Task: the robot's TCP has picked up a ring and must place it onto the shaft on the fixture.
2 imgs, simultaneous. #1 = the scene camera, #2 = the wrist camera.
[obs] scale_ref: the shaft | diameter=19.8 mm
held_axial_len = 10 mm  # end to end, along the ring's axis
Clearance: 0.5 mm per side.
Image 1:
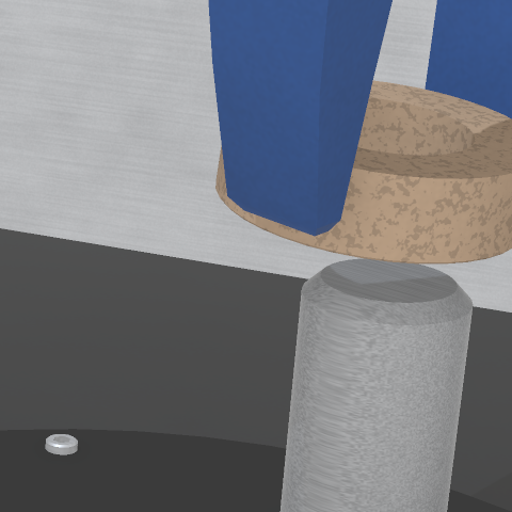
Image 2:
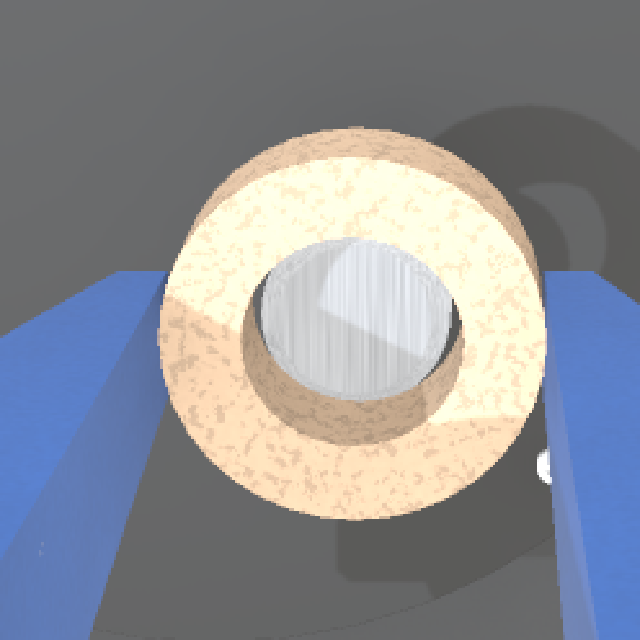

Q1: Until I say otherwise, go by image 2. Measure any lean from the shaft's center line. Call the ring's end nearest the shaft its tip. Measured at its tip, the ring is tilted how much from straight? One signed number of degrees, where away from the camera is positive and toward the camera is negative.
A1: -4°

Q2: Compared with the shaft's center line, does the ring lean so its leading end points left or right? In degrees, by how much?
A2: Left, 1 degree

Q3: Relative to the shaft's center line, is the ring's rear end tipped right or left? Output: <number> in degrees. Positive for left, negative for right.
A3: -1

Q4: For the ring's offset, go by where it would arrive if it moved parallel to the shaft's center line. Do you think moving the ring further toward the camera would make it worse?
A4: Yes

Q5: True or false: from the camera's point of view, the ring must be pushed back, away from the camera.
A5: True
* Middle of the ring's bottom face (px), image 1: (368, 207)
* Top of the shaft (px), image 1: (388, 280)
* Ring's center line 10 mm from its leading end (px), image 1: (383, 125)
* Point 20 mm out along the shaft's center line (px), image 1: (407, 112)
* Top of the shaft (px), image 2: (354, 320)
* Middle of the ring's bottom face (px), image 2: (358, 303)
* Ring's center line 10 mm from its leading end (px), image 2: (352, 343)
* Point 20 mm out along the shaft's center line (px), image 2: (340, 387)
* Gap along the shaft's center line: 7.7 mm
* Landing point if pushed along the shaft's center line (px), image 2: (363, 280)
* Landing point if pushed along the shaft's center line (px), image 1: (362, 269)
